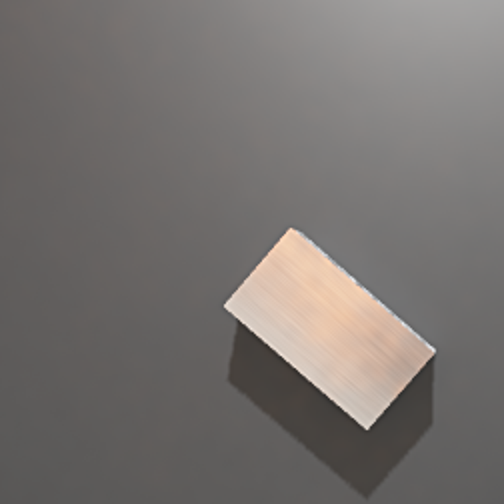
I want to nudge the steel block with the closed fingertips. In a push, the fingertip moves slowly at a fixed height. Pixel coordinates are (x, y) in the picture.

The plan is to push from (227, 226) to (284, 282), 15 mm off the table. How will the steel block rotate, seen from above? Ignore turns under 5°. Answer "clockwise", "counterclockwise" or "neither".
neither
